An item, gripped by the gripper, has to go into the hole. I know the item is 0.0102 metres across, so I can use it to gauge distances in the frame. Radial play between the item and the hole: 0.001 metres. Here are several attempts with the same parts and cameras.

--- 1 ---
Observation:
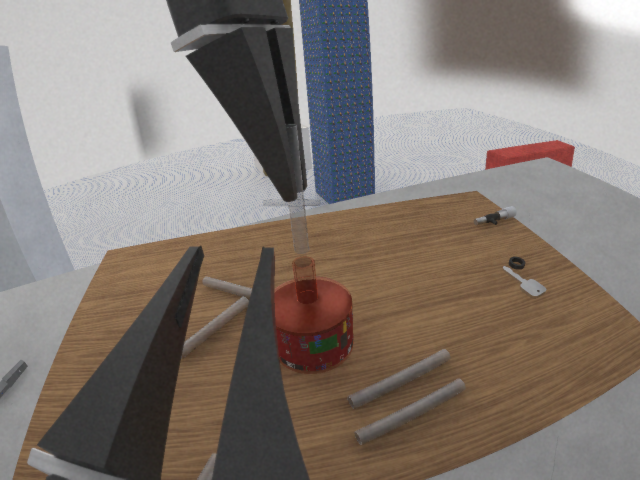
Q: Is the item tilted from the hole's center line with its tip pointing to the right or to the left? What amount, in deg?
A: 0°
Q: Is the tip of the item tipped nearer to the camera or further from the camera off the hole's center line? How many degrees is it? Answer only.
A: 0°
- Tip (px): (301, 250)
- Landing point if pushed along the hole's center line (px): (303, 262)

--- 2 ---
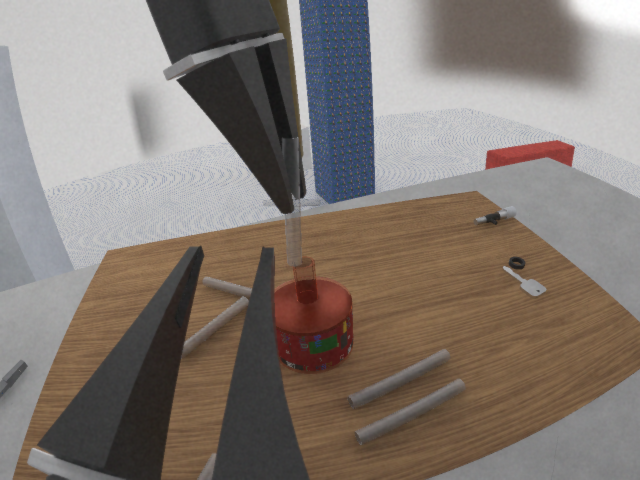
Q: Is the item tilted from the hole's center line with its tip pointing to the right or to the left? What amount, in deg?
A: Left, 4°
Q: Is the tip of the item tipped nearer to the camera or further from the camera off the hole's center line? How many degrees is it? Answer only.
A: Nearer, 8°
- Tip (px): (294, 263)
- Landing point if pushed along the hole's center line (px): (295, 264)

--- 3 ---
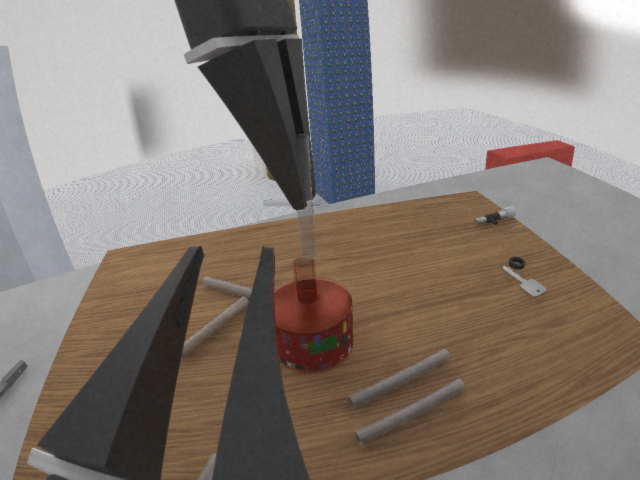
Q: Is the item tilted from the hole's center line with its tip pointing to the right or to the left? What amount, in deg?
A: Left, 1°
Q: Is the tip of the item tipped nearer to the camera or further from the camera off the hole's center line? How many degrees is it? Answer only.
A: Further, 2°
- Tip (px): (308, 255)
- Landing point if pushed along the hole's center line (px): (309, 258)

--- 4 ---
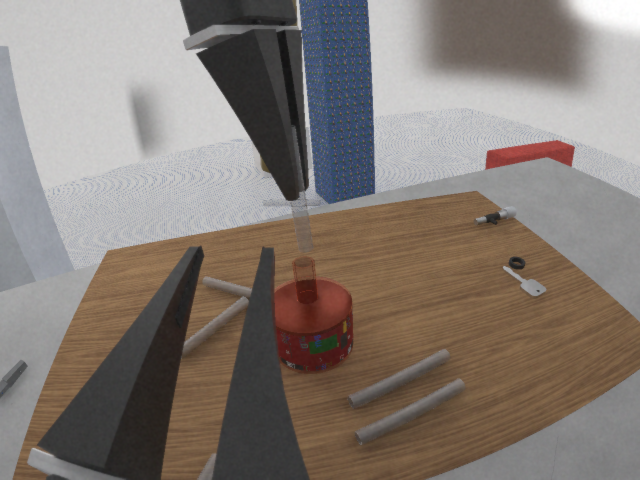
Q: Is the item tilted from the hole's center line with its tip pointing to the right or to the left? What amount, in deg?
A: Right, 3°
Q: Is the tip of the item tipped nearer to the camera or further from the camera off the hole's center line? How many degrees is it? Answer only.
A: Nearer, 1°
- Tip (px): (306, 248)
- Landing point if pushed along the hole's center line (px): (307, 258)
